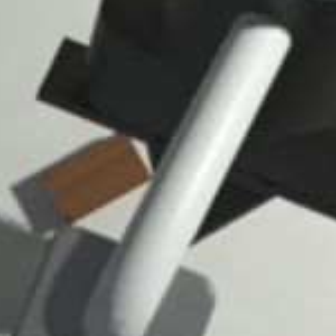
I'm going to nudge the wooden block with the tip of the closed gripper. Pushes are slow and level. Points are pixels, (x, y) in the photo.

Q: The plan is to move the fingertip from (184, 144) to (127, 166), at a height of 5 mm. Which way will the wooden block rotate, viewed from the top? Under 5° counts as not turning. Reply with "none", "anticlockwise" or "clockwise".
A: none
